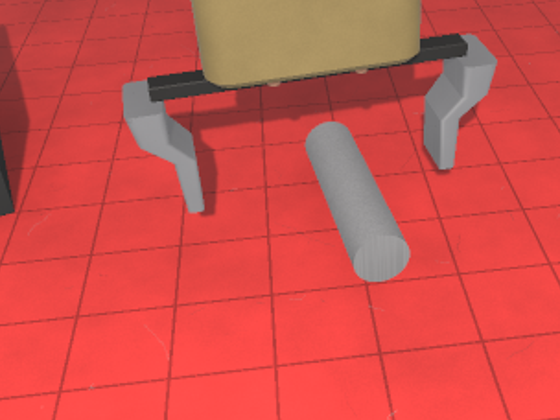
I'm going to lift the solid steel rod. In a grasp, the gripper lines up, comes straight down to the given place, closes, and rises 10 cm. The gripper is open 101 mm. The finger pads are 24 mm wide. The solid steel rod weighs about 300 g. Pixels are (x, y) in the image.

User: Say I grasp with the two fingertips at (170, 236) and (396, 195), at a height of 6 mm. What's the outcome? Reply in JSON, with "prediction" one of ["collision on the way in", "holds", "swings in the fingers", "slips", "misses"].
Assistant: {"prediction": "holds"}
